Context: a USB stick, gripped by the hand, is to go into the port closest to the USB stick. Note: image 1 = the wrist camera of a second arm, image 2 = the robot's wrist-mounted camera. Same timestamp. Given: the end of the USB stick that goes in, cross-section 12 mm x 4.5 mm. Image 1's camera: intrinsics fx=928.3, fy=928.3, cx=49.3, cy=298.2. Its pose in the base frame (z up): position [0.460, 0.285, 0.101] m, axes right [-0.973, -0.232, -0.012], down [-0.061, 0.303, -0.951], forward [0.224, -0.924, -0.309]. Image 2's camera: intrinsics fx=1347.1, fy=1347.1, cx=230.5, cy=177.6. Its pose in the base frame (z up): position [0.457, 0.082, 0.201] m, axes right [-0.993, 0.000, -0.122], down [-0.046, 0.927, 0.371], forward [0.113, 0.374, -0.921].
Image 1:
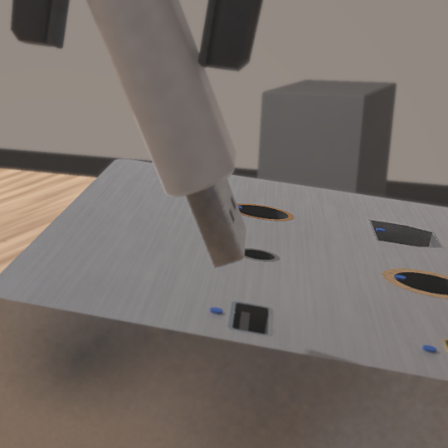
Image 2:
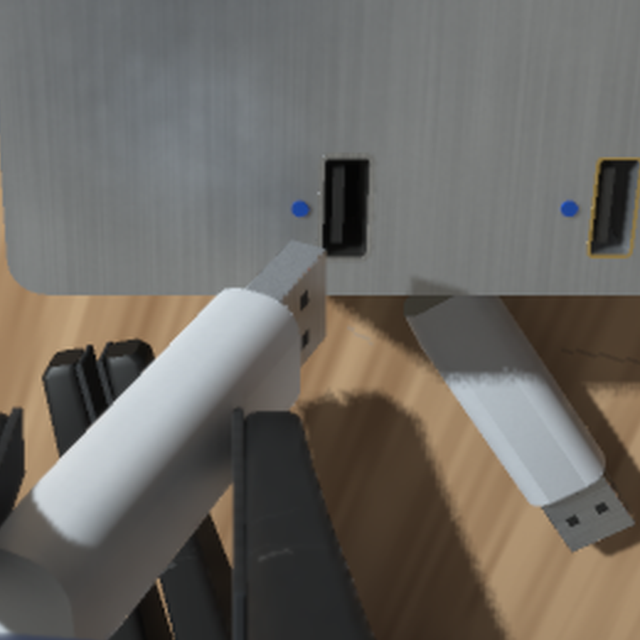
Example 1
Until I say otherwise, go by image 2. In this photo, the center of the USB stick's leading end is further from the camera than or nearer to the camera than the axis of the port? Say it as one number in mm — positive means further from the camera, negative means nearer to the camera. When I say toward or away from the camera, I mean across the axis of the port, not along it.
3.9
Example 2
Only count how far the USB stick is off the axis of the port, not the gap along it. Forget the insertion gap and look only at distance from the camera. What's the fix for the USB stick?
Move it toward the camera.
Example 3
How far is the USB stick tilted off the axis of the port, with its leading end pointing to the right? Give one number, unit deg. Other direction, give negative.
30
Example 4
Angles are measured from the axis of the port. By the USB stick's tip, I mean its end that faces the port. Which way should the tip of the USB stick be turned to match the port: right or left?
Left
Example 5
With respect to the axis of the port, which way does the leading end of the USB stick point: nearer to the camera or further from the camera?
Nearer
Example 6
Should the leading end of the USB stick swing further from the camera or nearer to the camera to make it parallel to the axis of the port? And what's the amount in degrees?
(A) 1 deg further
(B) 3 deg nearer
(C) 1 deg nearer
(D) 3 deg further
D
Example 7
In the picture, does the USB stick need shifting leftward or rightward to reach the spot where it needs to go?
It needs shifting rightward.
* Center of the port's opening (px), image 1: (251, 318)
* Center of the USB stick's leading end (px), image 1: (231, 248)
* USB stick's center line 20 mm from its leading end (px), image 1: (182, 124)
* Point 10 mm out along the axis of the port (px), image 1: (263, 257)
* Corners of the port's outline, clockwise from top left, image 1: (236, 302), (269, 308), (267, 335), (232, 328)
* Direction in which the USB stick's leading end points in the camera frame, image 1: [0.40, 0.86, 0.32]
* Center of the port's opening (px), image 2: (345, 208)
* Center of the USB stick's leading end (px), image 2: (309, 288)
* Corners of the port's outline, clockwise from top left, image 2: (324, 158), (370, 158), (366, 256), (322, 256)
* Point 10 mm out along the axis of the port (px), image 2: (352, 243)
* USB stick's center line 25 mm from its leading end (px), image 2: (197, 417)
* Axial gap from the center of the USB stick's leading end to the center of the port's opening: 11.7 mm
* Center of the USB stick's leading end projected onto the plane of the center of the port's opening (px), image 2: (303, 244)
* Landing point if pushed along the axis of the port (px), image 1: (217, 322)
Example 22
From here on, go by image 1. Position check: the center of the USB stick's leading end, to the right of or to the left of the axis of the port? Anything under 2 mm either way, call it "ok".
Left
